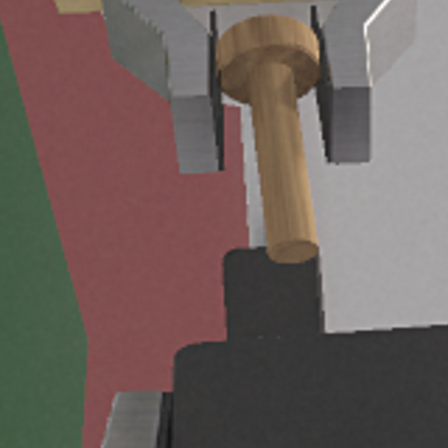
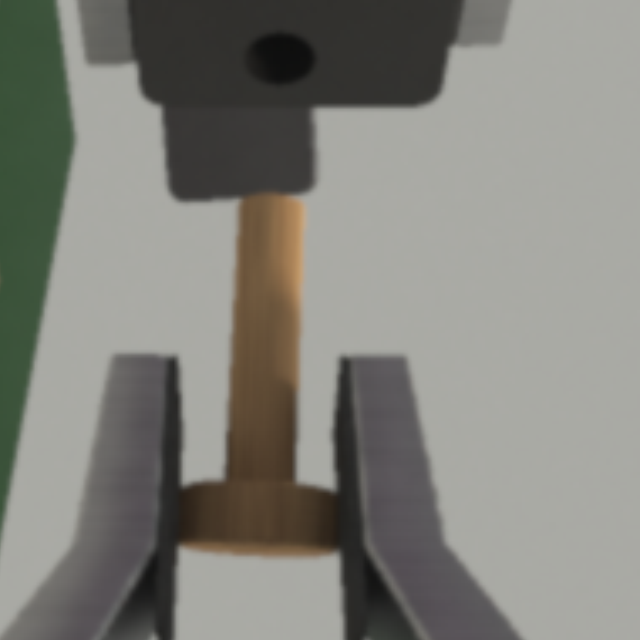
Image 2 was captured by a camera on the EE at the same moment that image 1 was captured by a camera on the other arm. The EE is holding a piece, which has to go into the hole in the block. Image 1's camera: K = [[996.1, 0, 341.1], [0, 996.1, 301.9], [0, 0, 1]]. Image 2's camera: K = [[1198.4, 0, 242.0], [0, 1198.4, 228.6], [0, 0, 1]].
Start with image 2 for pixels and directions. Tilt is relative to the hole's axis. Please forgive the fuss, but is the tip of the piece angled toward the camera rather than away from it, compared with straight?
Yes
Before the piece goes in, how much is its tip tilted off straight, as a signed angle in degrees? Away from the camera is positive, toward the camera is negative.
-18°
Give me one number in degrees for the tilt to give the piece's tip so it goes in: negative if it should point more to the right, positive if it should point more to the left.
+3°
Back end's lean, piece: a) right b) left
b
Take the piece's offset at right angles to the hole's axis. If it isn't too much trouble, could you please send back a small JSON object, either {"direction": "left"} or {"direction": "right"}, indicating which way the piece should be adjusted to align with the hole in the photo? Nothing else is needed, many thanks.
{"direction": "right"}
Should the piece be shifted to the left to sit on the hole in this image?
No
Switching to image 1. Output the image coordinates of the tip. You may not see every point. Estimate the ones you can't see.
[293, 251]
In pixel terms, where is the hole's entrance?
[316, 377]
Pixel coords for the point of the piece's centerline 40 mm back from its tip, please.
[266, 53]
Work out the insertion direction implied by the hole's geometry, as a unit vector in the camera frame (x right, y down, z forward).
[0.10, 0.73, -0.68]
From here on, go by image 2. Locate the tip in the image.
[271, 206]
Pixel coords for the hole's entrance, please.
[279, 59]
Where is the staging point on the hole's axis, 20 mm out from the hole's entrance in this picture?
[282, 169]
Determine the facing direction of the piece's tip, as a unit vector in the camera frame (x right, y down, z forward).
[0.05, -0.94, 0.34]
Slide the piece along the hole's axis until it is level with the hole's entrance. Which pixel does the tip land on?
[268, 58]
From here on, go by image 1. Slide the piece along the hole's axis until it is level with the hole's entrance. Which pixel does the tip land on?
[305, 378]
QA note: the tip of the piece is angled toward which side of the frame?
Right
